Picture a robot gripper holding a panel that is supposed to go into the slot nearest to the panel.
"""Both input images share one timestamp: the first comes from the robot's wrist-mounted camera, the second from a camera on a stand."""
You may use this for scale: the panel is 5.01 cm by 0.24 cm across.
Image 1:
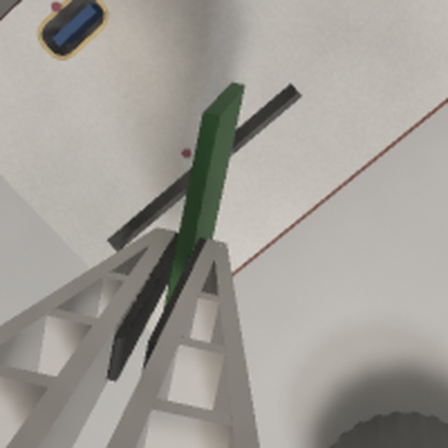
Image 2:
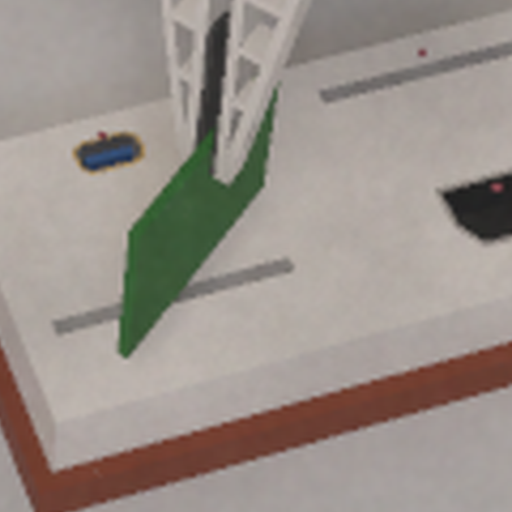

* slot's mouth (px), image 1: (201, 170)
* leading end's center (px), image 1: (211, 214)
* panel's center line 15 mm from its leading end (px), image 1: (200, 236)
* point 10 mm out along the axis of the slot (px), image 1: (195, 180)
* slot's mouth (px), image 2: (174, 295)
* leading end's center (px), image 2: (192, 268)
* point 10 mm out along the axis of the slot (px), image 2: (177, 266)
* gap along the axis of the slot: 0.0178 m
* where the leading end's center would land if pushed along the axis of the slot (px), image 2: (185, 320)
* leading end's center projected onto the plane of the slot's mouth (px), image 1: (222, 192)
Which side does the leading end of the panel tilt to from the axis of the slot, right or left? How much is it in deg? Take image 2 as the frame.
0°
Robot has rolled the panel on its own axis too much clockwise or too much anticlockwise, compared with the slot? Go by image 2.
anticlockwise
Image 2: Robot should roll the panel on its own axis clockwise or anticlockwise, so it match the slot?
clockwise
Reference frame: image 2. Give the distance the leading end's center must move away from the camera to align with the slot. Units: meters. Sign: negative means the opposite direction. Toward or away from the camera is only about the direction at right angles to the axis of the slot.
0.0056
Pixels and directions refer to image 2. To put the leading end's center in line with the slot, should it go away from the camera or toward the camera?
away
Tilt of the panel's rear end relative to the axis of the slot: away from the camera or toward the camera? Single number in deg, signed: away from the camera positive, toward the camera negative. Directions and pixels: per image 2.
0
